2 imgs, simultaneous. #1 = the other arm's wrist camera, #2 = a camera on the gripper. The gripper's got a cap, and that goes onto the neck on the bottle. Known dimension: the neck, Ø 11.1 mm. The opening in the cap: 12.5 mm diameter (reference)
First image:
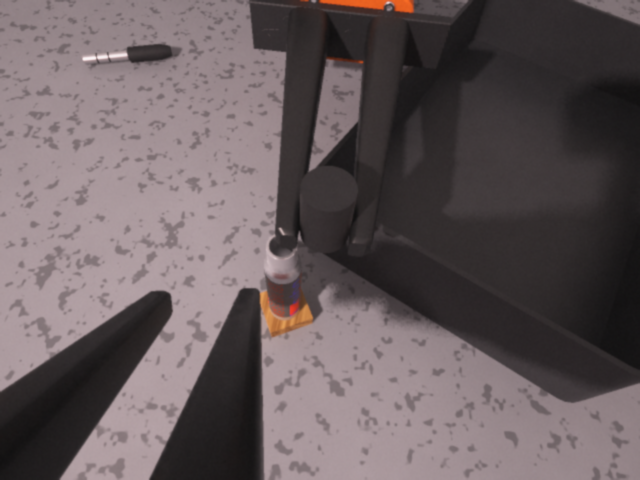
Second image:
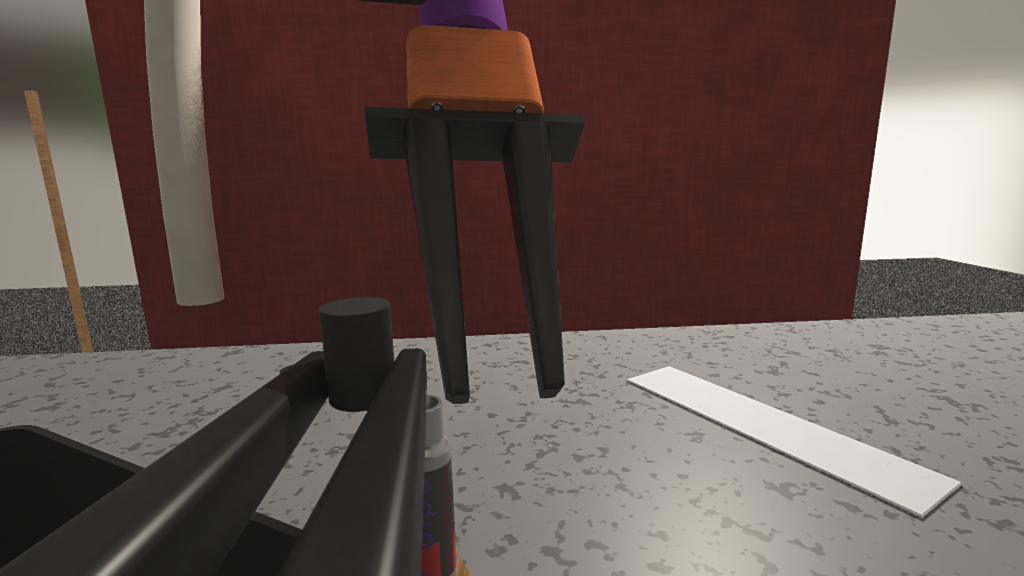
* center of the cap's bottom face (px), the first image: (324, 232)
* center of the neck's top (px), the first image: (281, 245)
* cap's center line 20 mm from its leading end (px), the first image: (328, 197)
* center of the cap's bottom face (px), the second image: (363, 397)
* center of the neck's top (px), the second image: (421, 402)
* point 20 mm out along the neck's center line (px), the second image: (417, 333)
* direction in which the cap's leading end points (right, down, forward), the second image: [0.02, 0.97, 0.23]
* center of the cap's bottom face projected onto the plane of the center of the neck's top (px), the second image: (364, 412)
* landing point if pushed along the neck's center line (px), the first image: (323, 238)
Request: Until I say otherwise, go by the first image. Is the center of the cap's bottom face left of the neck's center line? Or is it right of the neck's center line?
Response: right
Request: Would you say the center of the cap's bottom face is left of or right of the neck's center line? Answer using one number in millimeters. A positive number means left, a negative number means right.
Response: -14.8
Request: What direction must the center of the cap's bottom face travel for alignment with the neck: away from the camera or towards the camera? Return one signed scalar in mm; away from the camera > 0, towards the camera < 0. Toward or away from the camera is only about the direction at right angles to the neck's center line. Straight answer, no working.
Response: -3.4
